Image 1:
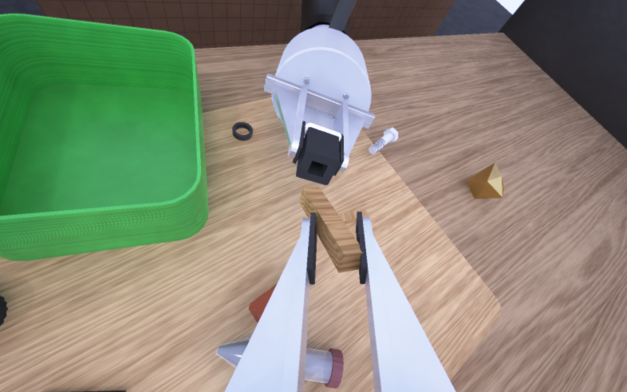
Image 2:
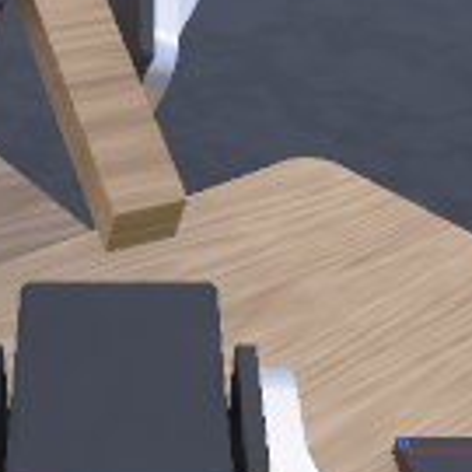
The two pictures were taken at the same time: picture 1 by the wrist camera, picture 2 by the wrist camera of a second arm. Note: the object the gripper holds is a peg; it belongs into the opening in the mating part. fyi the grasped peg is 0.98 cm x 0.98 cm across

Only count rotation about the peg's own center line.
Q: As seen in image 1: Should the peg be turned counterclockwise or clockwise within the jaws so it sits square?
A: counterclockwise
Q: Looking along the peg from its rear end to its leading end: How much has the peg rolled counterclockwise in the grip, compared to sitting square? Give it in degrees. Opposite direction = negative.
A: -16.6
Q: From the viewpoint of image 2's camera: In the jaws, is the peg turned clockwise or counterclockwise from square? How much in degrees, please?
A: 16.6 deg counterclockwise
